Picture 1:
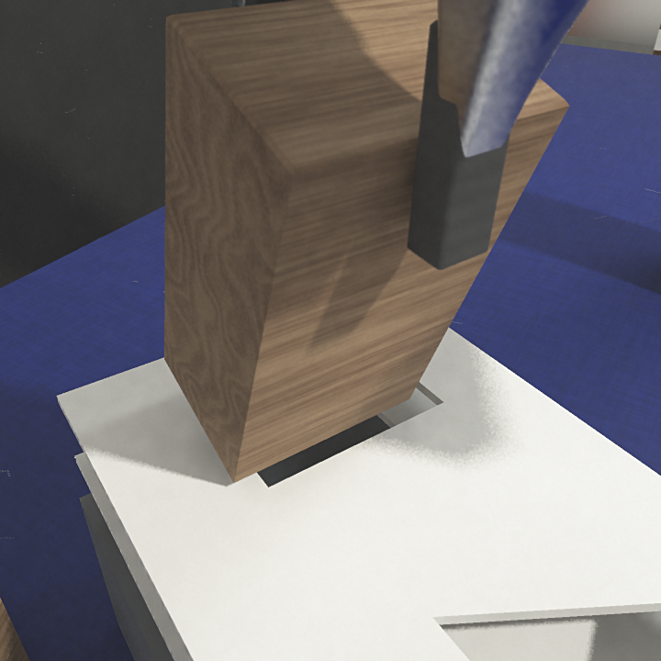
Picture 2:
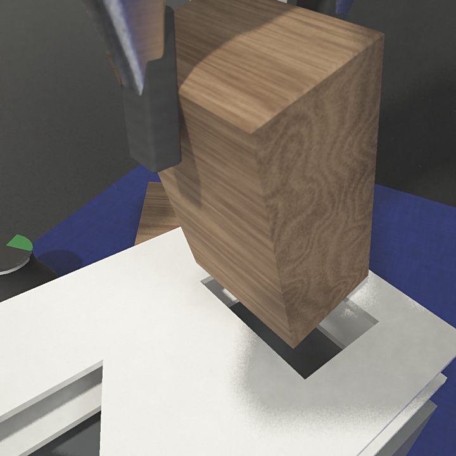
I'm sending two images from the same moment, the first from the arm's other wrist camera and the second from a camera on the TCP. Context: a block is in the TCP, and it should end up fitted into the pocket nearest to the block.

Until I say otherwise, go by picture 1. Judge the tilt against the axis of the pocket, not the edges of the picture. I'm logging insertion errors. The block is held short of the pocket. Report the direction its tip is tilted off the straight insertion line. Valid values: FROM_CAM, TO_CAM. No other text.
FROM_CAM
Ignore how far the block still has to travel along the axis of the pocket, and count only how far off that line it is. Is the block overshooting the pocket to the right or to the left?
left
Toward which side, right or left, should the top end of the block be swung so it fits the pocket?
left
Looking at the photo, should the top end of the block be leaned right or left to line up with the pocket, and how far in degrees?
Left, 10°
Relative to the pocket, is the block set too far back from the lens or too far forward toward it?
Too far forward toward the lens, 2.4 mm.
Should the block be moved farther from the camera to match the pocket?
Yes
